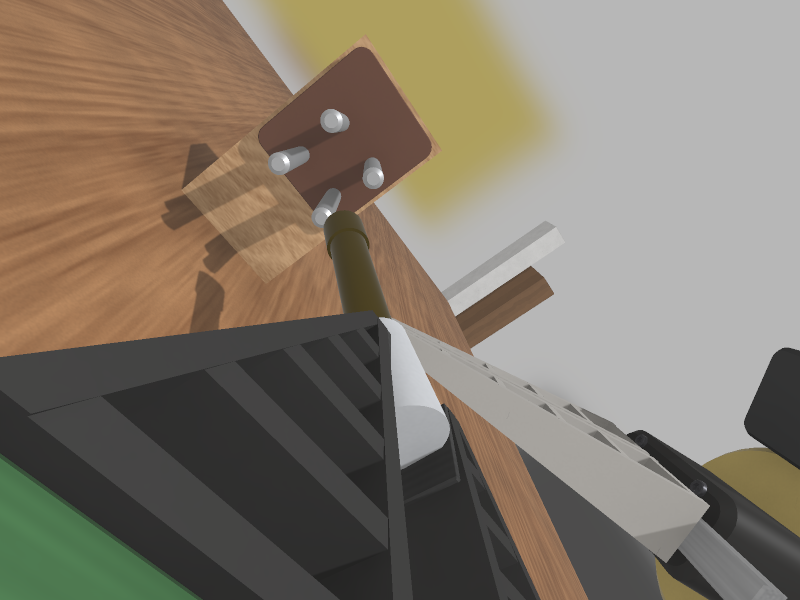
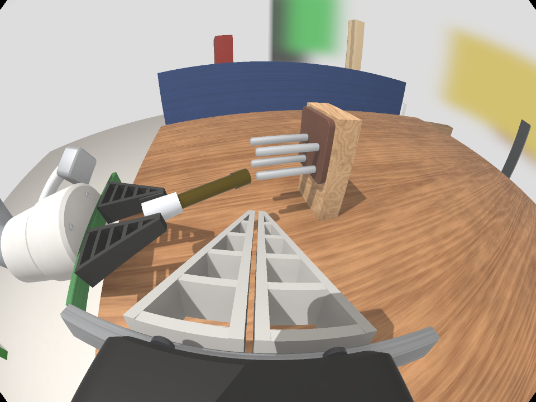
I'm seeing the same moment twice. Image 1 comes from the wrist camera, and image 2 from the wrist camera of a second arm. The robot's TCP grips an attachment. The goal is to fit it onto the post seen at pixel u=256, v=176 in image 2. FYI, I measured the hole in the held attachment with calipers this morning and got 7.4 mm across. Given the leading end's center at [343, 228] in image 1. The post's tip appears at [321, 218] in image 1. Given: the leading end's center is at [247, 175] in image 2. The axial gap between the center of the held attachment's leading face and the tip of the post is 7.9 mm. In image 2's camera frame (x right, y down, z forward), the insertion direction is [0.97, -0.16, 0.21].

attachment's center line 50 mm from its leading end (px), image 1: [371, 331]
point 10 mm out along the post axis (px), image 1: [318, 224]
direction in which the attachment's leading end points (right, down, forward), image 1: [-0.21, -0.59, 0.78]
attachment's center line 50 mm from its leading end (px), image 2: [184, 199]
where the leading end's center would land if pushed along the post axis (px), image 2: [257, 174]
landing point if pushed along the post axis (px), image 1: [344, 223]

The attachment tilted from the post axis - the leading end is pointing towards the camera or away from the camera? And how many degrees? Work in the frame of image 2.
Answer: away, 15°

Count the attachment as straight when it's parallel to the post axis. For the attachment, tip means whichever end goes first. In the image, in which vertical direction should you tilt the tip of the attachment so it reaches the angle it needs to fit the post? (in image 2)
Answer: Down

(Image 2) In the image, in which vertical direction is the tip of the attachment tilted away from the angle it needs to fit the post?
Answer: Up

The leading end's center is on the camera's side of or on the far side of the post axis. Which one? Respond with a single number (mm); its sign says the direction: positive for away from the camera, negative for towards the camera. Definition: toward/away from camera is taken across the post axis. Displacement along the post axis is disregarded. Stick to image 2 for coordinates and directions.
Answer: -7.6

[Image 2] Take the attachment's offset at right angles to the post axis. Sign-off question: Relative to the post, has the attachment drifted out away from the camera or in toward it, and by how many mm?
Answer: In toward the camera, 7.6 mm

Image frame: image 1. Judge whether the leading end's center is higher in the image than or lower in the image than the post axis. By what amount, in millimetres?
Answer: lower, 1.6 mm

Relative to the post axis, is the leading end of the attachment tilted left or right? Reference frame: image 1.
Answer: left

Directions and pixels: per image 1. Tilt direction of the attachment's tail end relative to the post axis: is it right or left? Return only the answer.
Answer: right

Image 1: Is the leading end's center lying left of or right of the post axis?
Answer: right
